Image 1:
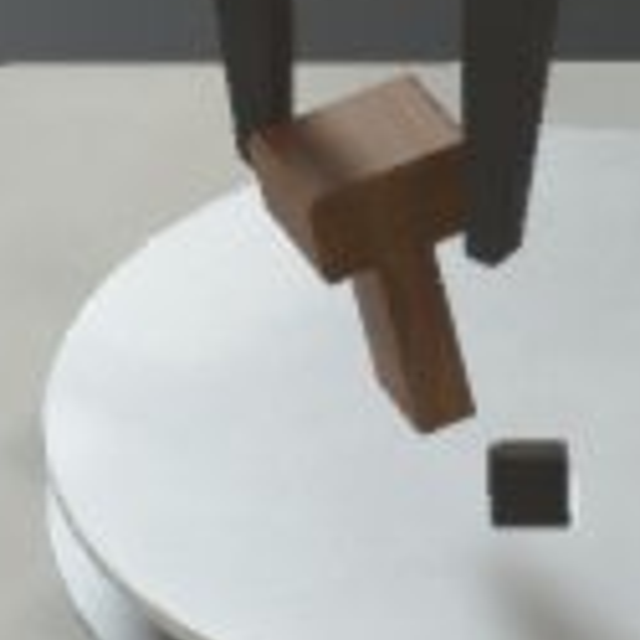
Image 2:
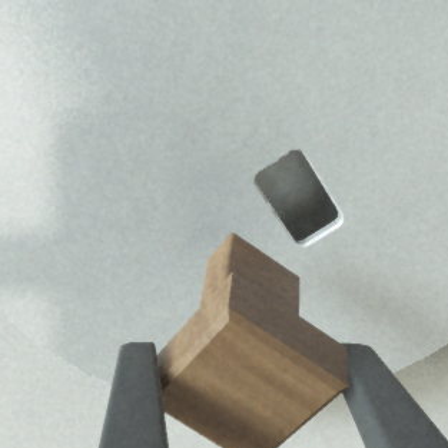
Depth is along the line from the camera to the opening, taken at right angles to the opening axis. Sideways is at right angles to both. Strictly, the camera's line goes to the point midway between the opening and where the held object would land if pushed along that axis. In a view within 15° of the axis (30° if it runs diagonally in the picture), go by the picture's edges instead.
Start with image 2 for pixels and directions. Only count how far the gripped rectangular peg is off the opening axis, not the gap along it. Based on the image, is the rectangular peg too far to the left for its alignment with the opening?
Yes
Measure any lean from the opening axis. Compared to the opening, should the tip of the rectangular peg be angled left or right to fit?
Left.
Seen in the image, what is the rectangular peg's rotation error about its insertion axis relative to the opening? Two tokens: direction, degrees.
anticlockwise 22
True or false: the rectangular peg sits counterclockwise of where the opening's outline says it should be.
True.
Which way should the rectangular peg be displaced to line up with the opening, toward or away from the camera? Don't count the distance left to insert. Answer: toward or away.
toward
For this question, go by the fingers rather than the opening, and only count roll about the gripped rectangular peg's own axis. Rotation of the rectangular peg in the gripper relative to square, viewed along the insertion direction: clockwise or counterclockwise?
Clockwise
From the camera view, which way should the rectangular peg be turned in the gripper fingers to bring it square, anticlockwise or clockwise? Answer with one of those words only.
anticlockwise
